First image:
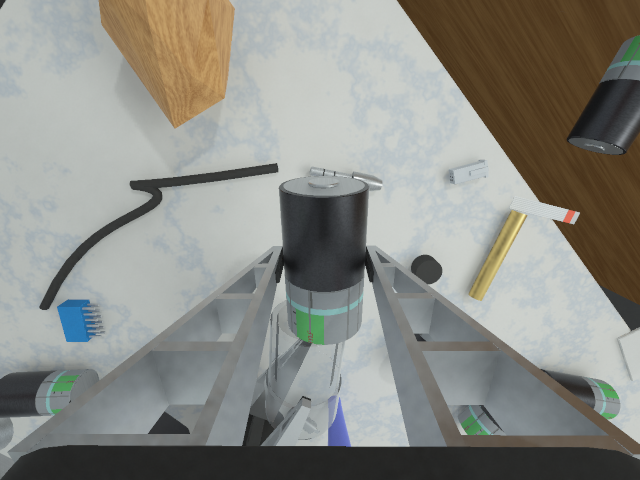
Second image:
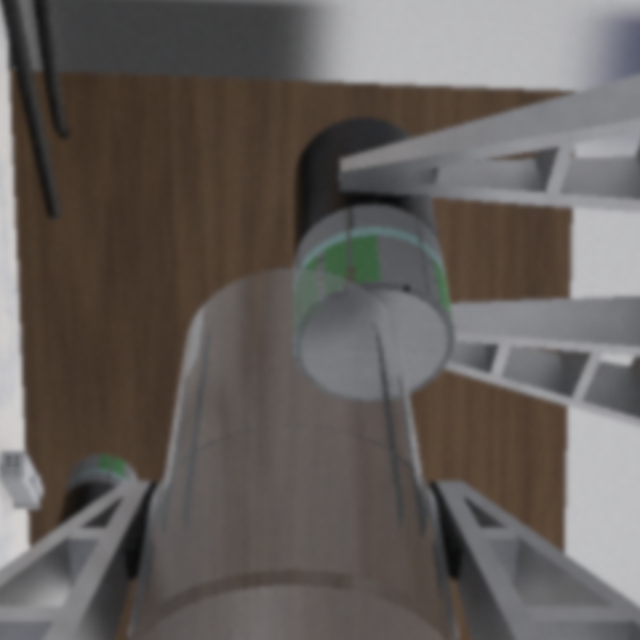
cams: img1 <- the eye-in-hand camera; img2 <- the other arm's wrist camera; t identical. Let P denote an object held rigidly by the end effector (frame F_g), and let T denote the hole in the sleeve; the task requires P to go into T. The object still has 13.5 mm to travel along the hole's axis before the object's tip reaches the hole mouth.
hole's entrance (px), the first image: (309, 318)
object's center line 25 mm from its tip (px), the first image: (324, 270)
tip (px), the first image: (324, 318)
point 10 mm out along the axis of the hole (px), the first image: (311, 302)
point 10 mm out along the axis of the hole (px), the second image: (293, 329)
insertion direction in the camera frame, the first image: [-0.09, 0.91, 0.40]
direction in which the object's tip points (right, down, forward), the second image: [0.00, 0.79, -0.61]
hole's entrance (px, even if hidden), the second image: (293, 361)
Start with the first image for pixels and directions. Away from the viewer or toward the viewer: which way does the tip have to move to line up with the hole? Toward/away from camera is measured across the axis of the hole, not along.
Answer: away
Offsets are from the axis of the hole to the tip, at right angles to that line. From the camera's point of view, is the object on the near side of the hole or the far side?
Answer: The near side.
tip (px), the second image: (373, 347)
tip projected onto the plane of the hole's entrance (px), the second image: (378, 390)
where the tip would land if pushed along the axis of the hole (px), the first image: (321, 342)
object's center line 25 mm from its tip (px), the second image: (367, 270)
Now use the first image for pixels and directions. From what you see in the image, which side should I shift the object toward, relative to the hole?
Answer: The left
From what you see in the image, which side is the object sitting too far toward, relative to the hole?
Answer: The right
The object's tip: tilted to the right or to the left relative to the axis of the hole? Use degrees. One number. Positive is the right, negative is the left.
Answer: +6
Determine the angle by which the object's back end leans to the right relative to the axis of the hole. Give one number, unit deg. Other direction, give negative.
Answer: -6
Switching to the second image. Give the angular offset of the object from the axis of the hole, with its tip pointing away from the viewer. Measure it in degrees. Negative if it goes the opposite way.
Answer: +6
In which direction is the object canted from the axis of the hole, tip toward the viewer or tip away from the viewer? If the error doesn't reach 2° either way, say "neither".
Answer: away
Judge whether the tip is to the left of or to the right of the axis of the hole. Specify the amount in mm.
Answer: right, 16 mm
